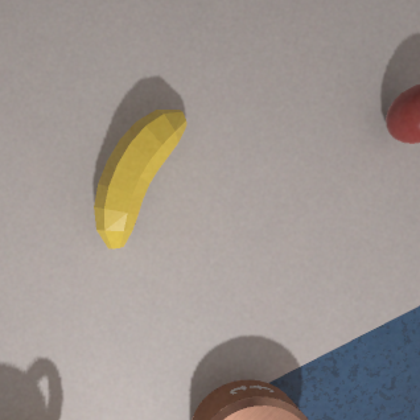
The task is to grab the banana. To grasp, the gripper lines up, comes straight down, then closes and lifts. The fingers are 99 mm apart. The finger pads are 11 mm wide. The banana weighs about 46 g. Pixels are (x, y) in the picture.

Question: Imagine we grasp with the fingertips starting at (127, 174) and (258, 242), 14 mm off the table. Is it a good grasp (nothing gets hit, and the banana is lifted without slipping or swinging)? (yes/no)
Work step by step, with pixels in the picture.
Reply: Way in: a finger hits the banana at (129, 170).
Answer: no
